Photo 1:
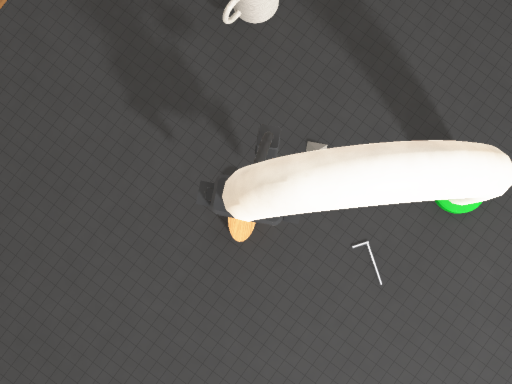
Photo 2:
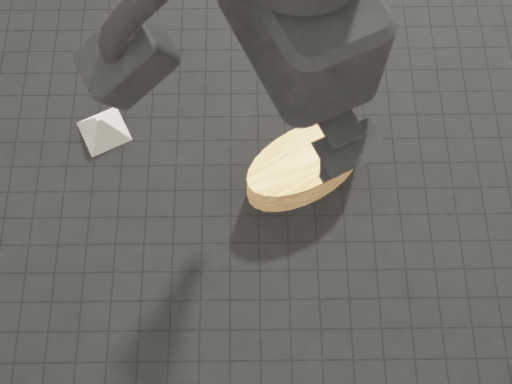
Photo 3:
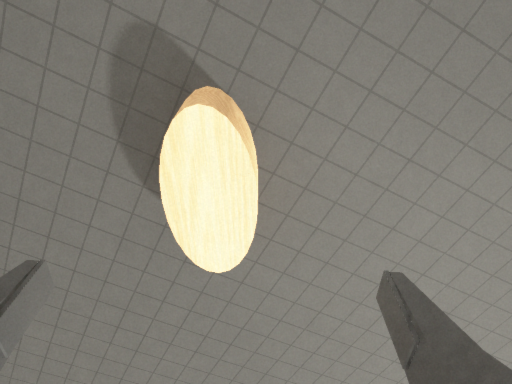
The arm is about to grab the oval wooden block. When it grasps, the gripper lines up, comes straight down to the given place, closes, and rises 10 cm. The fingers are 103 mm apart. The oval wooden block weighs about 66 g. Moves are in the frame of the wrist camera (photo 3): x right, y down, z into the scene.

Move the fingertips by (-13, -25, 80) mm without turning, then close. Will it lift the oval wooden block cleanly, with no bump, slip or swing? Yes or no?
Yes

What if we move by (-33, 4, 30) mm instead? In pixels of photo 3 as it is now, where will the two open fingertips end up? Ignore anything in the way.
(12, 265) and (270, 273)
